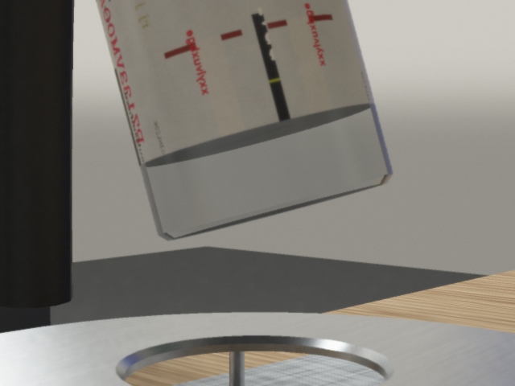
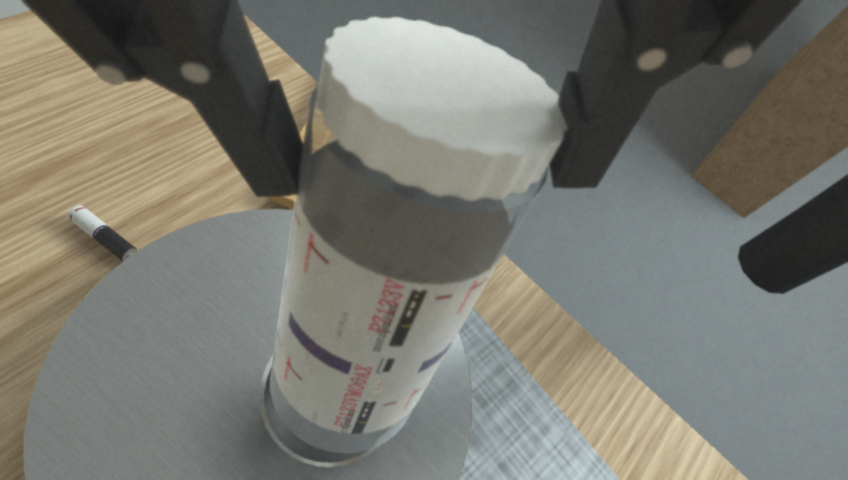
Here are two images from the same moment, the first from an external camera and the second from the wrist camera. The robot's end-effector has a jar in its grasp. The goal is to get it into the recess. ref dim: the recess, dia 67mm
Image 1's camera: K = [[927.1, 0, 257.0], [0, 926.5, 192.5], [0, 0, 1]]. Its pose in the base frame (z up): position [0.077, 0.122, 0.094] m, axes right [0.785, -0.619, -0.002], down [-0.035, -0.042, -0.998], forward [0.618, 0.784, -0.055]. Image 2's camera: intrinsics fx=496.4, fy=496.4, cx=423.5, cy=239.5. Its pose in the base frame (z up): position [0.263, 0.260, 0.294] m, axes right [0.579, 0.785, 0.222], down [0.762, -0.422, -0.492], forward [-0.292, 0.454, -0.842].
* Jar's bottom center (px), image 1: x=277, y=211
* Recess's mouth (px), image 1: x=255, y=364
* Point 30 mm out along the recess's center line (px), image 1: x=255, y=247
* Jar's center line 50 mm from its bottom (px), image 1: x=227, y=23
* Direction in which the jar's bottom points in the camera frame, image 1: [0.26, 0.97, -0.01]
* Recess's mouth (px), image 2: x=333, y=389
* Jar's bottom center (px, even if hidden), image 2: x=344, y=382
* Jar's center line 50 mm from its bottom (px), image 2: x=368, y=314
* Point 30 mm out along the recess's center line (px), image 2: x=338, y=373
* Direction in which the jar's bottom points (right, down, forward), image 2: [-0.28, 0.68, 0.67]
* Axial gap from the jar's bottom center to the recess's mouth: 39.0 mm
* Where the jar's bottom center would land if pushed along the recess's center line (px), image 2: x=338, y=401
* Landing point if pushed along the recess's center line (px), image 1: x=277, y=361
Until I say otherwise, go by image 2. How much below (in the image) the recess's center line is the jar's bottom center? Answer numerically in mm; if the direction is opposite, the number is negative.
5.8
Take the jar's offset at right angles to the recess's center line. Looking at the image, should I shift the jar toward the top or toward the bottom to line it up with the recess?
Shift it toward the top of the image.
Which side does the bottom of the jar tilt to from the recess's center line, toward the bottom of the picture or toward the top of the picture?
Down
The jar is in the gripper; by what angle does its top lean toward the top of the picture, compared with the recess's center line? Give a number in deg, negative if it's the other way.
15
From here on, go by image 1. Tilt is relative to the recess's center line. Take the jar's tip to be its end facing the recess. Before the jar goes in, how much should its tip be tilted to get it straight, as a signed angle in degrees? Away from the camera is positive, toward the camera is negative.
+3°
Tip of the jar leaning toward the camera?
Yes
